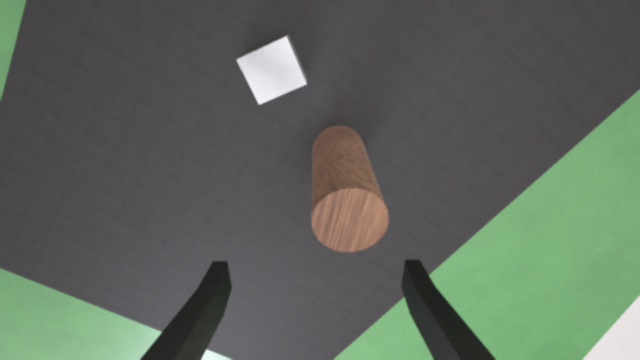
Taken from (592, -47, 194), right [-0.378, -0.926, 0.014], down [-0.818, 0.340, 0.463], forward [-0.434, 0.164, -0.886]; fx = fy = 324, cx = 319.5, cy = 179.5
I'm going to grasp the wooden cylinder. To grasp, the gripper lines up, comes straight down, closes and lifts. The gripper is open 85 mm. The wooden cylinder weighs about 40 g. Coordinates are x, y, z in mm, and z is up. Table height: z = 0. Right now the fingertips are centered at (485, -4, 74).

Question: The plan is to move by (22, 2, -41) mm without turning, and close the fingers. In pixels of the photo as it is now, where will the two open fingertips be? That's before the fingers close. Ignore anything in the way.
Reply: (224, 198) and (372, 197)

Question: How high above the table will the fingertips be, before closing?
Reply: 34 mm

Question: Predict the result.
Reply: A finger catches its edge, and pushes it aside.

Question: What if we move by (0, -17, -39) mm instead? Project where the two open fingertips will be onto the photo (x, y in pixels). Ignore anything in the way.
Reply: (270, 218) and (414, 217)

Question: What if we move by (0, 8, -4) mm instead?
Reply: (217, 274) and (385, 272)

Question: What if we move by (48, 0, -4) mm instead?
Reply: (177, 192) and (371, 190)

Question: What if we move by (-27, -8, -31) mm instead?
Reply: (275, 264) and (415, 263)

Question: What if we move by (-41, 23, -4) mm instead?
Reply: (232, 331) and (381, 329)

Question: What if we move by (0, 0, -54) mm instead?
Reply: (249, 213) and (382, 212)

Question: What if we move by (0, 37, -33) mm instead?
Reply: (188, 253) and (330, 252)

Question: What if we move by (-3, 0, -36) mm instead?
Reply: (246, 235) and (389, 233)
